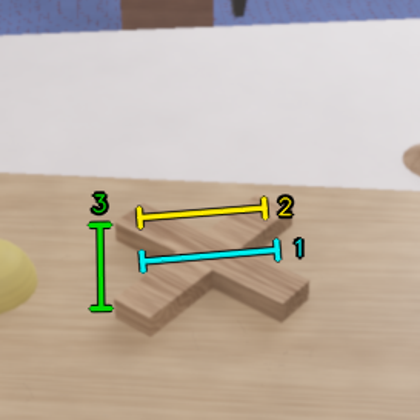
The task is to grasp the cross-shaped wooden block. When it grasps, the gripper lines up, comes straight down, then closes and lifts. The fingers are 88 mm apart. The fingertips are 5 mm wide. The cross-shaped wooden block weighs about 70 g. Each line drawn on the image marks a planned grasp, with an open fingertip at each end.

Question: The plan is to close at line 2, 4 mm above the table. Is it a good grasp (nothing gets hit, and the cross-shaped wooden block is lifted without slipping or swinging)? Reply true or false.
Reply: false
